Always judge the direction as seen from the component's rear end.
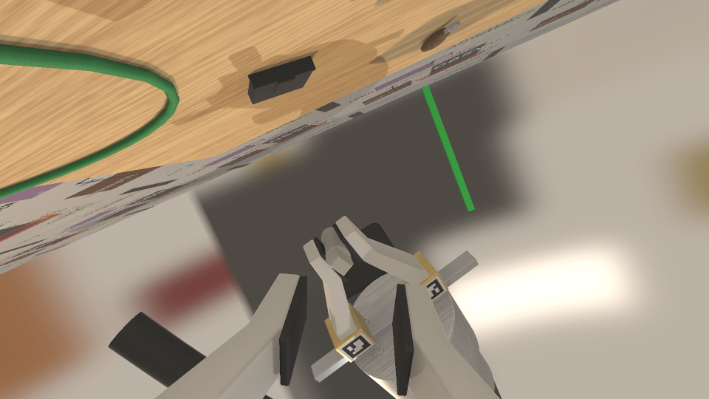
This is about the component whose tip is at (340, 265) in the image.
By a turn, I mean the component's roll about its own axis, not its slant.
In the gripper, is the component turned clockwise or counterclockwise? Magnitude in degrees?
Clockwise, 15°
